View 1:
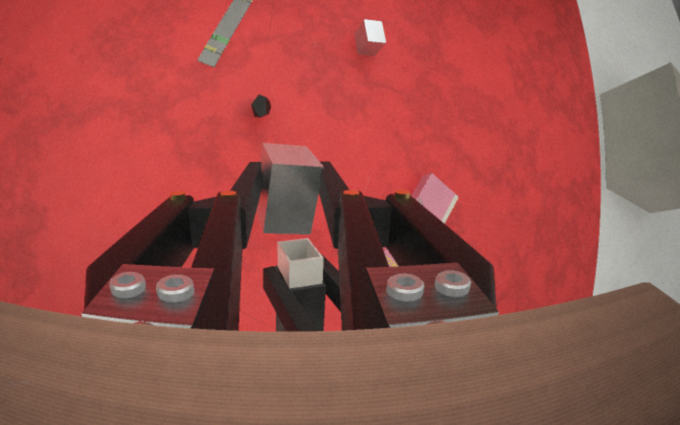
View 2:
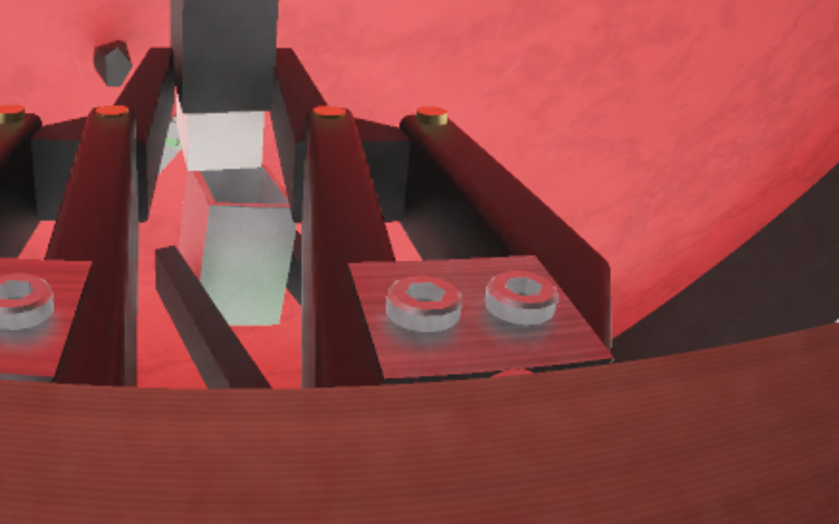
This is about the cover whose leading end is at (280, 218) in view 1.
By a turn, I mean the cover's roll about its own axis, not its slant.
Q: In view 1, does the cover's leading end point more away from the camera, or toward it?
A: Away
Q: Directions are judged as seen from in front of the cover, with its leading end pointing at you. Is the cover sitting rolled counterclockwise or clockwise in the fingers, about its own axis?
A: Clockwise
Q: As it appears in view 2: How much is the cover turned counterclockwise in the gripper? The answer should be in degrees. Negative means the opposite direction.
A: -12
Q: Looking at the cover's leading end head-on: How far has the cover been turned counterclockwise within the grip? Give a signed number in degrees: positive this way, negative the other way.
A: -12
